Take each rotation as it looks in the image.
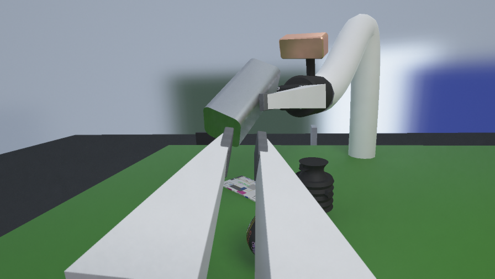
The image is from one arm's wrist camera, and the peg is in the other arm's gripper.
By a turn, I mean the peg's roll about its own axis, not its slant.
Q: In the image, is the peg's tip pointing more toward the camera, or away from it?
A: Toward
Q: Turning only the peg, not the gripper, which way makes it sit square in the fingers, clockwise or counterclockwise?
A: Counterclockwise
